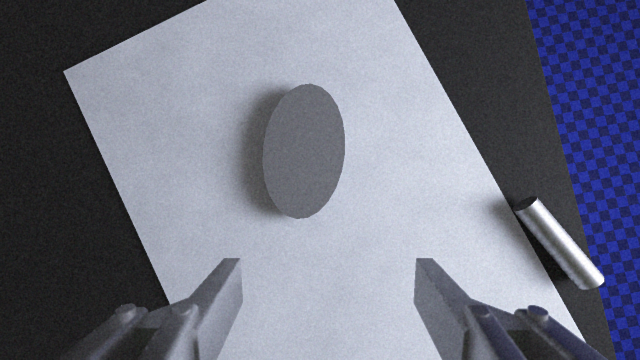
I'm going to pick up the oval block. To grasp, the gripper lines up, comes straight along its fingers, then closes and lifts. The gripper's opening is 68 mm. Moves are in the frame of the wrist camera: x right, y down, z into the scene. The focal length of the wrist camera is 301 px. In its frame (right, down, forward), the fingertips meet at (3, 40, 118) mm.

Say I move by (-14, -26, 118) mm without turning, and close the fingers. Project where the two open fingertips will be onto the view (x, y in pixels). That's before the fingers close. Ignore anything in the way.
(263, 197) and (349, 196)

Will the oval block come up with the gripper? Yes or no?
Yes
